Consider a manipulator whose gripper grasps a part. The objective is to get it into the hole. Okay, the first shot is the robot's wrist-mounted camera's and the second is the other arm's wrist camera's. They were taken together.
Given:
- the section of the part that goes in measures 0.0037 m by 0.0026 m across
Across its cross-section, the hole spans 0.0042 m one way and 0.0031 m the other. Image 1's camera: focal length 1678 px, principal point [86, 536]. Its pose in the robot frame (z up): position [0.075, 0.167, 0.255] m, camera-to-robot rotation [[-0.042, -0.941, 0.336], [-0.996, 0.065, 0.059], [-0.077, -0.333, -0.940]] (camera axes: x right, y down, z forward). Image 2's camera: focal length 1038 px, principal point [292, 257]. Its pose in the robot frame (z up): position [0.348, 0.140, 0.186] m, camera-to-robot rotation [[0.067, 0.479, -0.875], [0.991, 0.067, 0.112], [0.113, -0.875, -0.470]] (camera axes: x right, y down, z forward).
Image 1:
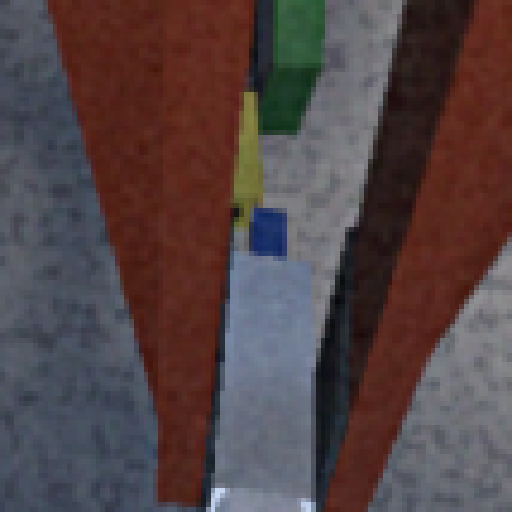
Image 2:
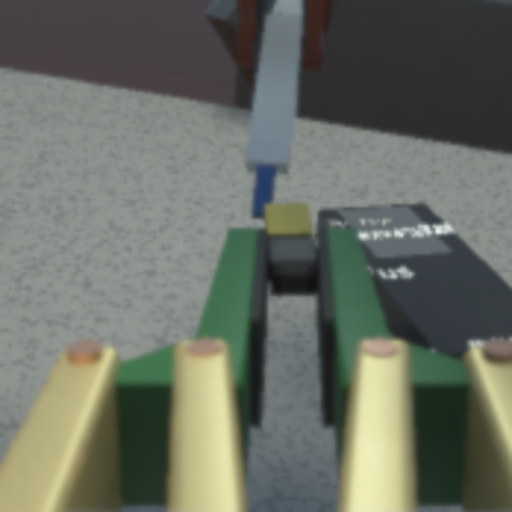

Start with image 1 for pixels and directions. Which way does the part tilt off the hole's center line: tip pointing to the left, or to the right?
right
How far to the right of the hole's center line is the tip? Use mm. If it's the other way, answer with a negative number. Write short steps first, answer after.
Tip at [268, 218], hole at [221, 212]
Gap along the axis ≈ 1.0 mm
Pushed straight in, it lands at [267, 210]
Its miss has a component of 46.4 px to the right
Scale that way ≈ 9.45 px/mm
Offset = 46.4 / 9.45 = 4.9 mm
=> +4.9
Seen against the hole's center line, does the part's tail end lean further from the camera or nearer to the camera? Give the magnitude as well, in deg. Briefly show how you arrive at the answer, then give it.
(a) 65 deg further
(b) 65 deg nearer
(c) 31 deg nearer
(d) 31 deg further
If it were straight, the part would be seen about 59° from end-on
It's seen about 28° from end-on
Its tail end leans 59 - 28 = 31° nearer to the camera, so its tip points further from the camera
=> c
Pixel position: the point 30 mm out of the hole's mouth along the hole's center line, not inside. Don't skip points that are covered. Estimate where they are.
[241, 475]
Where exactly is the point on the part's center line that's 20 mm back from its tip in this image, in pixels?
[265, 318]
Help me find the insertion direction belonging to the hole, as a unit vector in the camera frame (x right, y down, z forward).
[-0.04, -0.94, 0.35]
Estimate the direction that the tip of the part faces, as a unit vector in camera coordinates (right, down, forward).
[0.10, -0.62, 0.78]
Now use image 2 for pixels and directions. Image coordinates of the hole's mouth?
[286, 219]
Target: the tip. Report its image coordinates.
[260, 216]
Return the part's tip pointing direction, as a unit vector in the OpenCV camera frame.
[-0.10, 0.86, -0.50]
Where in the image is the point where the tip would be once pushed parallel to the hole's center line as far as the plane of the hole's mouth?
[260, 218]
